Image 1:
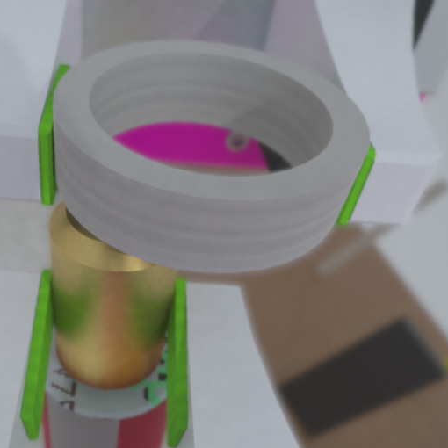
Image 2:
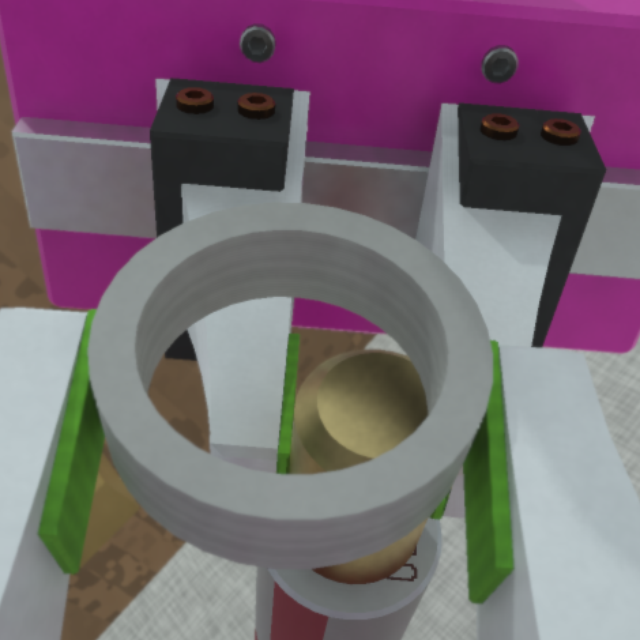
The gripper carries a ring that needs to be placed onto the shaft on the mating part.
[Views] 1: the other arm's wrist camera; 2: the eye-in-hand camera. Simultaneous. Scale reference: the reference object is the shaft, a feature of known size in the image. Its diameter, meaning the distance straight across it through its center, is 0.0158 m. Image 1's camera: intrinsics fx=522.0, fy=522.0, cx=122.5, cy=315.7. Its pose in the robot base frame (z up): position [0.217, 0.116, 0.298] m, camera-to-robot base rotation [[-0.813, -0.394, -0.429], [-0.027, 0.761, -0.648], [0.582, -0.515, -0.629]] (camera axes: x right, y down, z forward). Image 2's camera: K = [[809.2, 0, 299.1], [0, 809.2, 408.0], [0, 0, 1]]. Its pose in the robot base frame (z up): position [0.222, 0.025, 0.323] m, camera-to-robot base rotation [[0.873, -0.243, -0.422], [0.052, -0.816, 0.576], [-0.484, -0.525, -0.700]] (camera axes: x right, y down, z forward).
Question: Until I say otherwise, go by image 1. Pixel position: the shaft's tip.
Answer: (118, 210)

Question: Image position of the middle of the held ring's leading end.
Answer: (196, 177)

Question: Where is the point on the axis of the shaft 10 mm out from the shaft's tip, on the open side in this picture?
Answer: (123, 127)

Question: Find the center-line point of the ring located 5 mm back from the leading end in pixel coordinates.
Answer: (204, 136)

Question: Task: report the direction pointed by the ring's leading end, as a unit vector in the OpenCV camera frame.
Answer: [-0.06, 0.65, 0.76]

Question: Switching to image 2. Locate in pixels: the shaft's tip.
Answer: (381, 403)

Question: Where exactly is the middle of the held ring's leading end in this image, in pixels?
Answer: (288, 401)

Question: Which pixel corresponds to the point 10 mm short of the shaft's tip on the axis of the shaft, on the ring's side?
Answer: (398, 335)

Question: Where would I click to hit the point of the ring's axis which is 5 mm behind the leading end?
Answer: (291, 366)

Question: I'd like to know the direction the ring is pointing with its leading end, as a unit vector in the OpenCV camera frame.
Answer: [-0.05, 0.57, 0.82]

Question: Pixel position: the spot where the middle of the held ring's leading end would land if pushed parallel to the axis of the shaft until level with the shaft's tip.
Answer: (286, 421)

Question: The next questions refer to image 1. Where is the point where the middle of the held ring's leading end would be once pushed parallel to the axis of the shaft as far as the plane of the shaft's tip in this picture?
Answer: (191, 201)

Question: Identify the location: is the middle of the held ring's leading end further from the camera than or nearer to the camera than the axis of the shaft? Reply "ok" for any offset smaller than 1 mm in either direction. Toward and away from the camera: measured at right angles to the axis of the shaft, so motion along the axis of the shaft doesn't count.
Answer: Further

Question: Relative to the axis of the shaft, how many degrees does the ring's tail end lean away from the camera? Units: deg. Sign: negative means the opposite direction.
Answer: -0.9

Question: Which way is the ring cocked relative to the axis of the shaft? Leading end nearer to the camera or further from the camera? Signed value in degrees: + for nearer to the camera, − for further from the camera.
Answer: -0.9
